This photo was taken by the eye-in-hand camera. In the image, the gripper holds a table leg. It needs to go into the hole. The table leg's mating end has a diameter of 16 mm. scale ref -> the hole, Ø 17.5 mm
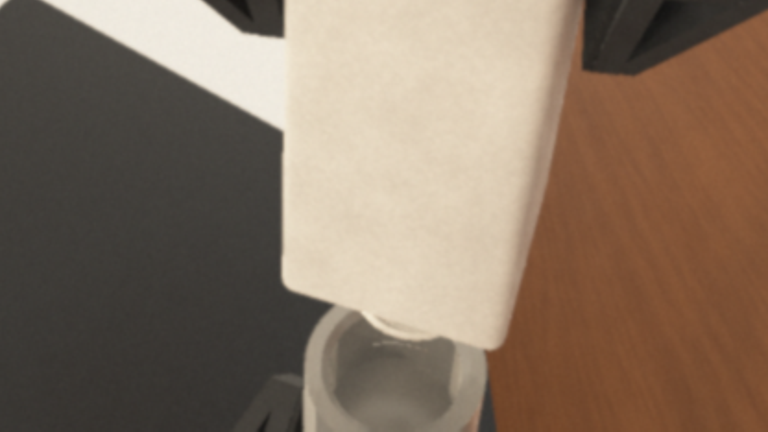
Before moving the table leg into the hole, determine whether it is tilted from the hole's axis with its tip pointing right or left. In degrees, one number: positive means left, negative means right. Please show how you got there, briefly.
Tip at [413, 288]
30 mm back along its center line: [431, 132]
If it were straight, that would be at [430, 131]
The difference has a component of 0.8 px right
At about 8.83 px/mm, that's 0.8 / 8.83 = 0.1 mm
Its rear end leans asin(0.1 / 30) = 0° that way
Answer: 0
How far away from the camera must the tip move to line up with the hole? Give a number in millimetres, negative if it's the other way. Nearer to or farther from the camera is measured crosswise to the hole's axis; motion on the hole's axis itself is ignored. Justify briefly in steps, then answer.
Tip at [413, 288], hole at [396, 364]
Gap along the axis ≈ 9.5 mm
Pushed straight in, it lands at [409, 330]
Its miss has a component of 35.3 px away from the camera
Scale that way ≈ 6.88 px/mm
Offset = 35.3 / 6.88 = 5.1 mm
Answer: -5.1
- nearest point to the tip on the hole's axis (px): [400, 322]
